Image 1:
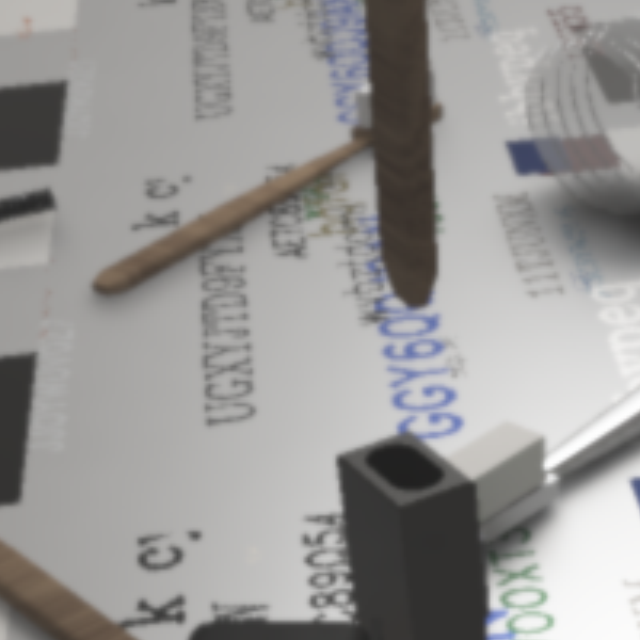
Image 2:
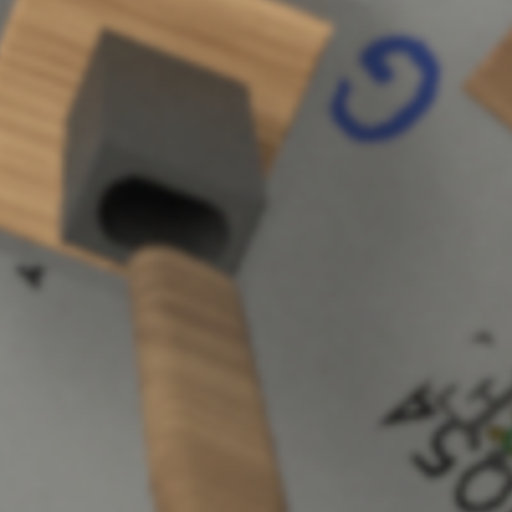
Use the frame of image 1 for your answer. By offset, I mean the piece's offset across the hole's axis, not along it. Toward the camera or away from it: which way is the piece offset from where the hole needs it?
Away
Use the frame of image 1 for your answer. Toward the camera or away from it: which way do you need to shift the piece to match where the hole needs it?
Toward
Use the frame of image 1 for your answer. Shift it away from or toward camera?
Toward
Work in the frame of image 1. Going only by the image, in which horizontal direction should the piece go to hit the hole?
Leftward
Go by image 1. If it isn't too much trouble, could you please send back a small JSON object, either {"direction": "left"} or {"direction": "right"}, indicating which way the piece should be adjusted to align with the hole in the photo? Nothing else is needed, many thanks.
{"direction": "left"}
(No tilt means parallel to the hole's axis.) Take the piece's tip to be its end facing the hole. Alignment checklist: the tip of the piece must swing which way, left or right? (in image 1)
right
